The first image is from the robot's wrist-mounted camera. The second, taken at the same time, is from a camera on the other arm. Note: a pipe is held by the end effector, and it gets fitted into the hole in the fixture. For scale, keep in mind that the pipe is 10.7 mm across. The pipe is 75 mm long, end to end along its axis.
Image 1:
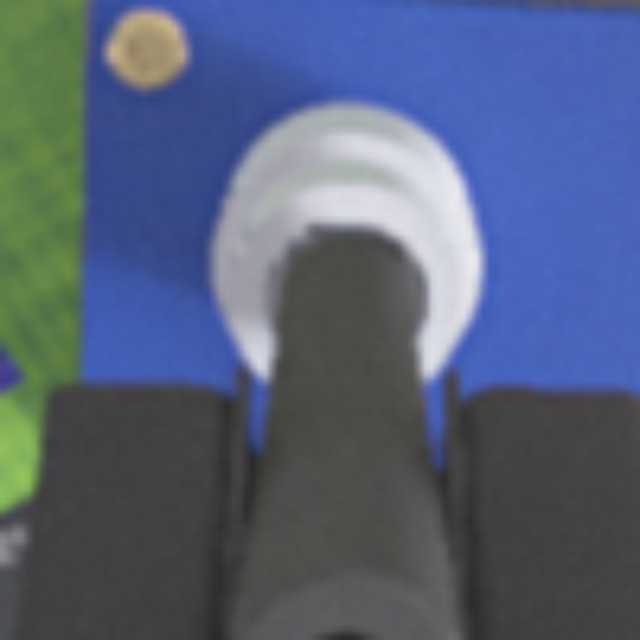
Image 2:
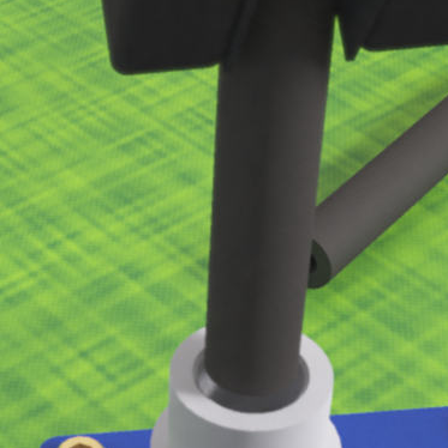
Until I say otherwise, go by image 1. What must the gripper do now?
It's lined up and straight, so push it straight in.
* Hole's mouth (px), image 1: [346, 299]
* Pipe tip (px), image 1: [346, 299]
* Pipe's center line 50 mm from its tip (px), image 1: [346, 504]
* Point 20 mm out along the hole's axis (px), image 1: [345, 365]
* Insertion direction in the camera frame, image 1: [-0.01, -0.30, 0.95]
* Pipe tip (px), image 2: [250, 363]
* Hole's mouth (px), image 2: [250, 372]
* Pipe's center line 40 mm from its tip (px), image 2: [274, 58]
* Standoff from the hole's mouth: 1.2 mm
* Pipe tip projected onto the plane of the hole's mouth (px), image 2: [250, 371]
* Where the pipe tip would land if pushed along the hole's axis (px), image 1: [346, 296]
